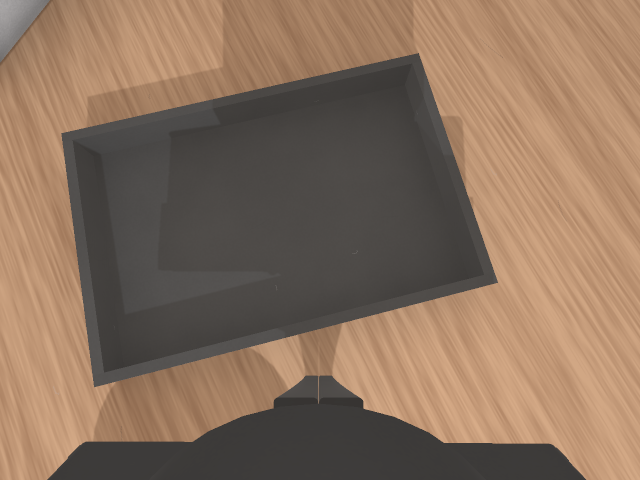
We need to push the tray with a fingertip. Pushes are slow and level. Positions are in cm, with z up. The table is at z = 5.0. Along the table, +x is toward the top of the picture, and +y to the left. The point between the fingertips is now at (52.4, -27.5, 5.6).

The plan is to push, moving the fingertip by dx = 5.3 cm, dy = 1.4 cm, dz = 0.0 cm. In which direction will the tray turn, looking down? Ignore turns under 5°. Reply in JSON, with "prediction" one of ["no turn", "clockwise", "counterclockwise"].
{"prediction": "no turn"}
